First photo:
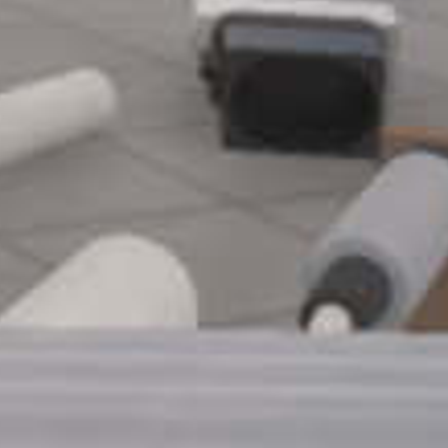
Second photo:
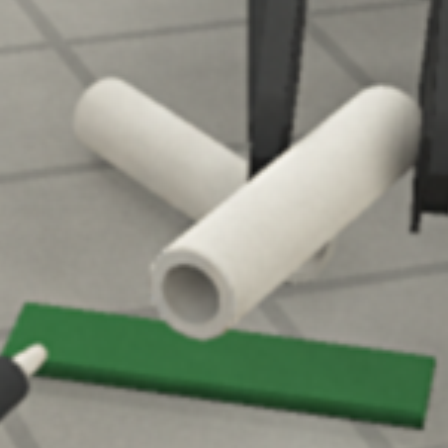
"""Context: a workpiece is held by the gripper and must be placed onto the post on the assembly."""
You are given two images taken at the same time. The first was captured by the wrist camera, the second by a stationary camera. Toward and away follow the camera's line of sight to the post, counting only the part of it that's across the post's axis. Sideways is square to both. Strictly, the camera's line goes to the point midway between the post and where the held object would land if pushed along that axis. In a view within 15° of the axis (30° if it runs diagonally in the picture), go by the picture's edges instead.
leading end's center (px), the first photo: [130, 302]
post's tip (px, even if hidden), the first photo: [313, 348]
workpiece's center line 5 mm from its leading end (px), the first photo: [110, 321]
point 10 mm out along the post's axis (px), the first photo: [283, 389]
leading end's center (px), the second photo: [190, 294]
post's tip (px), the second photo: [39, 353]
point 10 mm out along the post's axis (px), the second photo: [86, 315]
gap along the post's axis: 12.1 mm
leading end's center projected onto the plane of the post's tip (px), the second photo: [135, 340]
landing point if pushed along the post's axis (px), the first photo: [176, 259]
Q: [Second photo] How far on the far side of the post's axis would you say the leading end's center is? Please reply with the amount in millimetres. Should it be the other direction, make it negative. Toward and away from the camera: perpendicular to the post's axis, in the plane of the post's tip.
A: -12.1
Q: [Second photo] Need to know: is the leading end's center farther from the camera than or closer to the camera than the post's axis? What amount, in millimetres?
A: 12.1 mm closer
